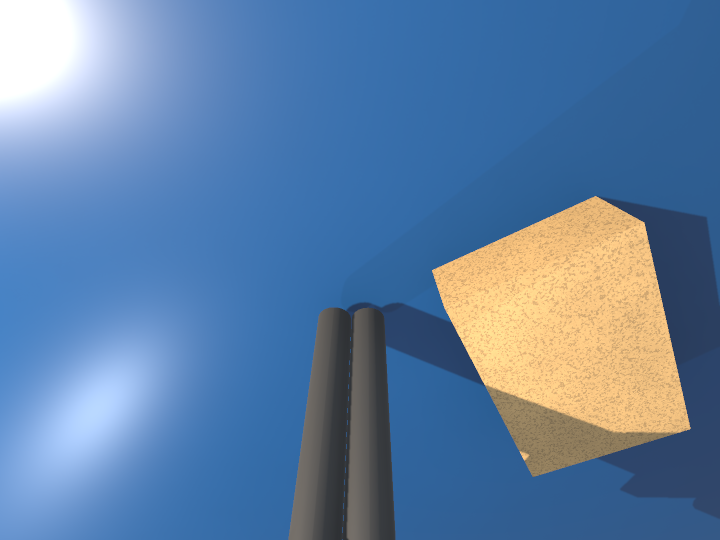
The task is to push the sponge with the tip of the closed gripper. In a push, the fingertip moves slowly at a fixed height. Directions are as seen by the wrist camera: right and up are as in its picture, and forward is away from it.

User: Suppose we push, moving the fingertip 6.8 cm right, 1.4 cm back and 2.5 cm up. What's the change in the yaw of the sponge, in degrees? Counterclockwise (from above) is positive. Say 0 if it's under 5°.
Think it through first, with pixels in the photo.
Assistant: The push goes from [351, 320] to [533, 258].
In the photo, it goes mostly right.
The center of mass is at [561, 349]. Projected to the push's height, it's at [554, 339].
The push's line passes above the center of mass.
Pushing right, above the center of mass, turns it clockwise.
Answer: -35
